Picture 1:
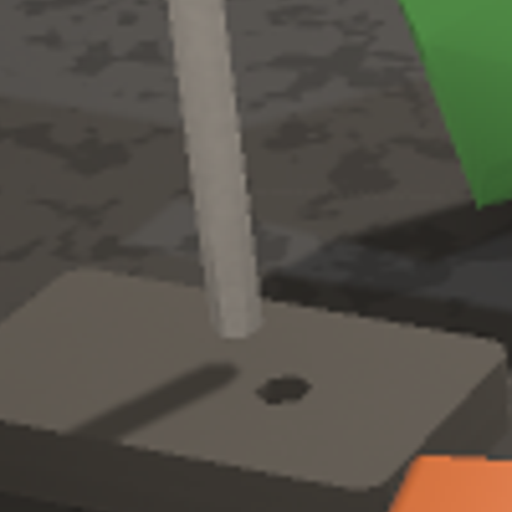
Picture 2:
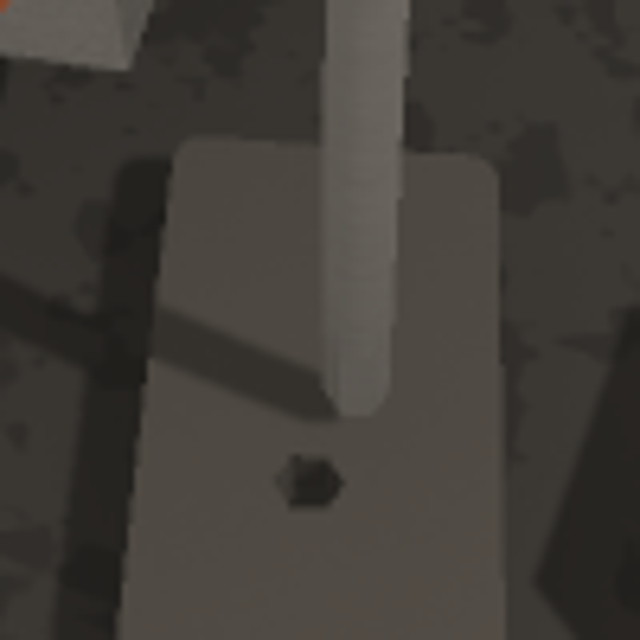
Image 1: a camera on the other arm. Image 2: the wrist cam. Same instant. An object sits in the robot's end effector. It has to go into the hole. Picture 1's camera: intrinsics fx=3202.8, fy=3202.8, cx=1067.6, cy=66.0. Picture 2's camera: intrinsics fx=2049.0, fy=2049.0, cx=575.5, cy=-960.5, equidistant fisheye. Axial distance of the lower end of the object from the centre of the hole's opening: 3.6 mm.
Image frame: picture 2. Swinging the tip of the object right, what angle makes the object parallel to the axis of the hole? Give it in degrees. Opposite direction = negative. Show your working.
Tip at (356, 393)
30 mm back along its center line: (361, 181)
If it were straight, that would be at (372, 174)
The difference has a component of 10.1 px left
At about 16.45 px/mm, that's 10.1 / 16.45 = 0.6 mm
Its tail end leans asin(0.6 / 30) = 1° that way, so its tip points right
Answer: -1
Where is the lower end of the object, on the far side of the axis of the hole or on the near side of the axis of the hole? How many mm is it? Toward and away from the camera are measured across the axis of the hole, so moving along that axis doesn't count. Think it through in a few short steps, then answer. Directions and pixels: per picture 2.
Picture 2: tip at (356, 393), hole at (308, 482)
Picture 1: tip at (237, 328), hole at (283, 390)
Let g be the gap along the axis, d the offset away from picture 2's camera, and s the offset to the right in picture 2
s ≈ 3.1 mm
In picture 2 it looks 7.0 mm out along the axis: 0.43 g + 0.9 d - 0.02 s = 7.0
In picture 1 it looks 6.2 mm out along the axis: 0.86 g + 0.29 d + 0.42 s = 6.2
Solving: g = 3.6 mm, d = 6.1 mm
Answer: 6.1 mm to the far side
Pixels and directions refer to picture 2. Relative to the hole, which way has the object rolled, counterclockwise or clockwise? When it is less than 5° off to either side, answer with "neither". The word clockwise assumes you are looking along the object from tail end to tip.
neither
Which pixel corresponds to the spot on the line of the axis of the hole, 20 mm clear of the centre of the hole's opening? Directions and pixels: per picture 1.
(257, 195)
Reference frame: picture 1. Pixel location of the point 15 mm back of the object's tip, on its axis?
(219, 185)
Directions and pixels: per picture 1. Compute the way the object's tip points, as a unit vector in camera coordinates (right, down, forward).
[-0.01, 0.89, 0.46]
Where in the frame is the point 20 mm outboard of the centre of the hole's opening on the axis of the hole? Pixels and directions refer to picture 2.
(312, 356)
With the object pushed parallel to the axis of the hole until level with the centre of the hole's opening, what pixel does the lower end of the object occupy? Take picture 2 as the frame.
(355, 415)
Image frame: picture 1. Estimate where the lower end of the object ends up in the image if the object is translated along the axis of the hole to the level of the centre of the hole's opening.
(242, 362)
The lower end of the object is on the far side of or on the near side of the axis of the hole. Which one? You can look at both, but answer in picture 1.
far side
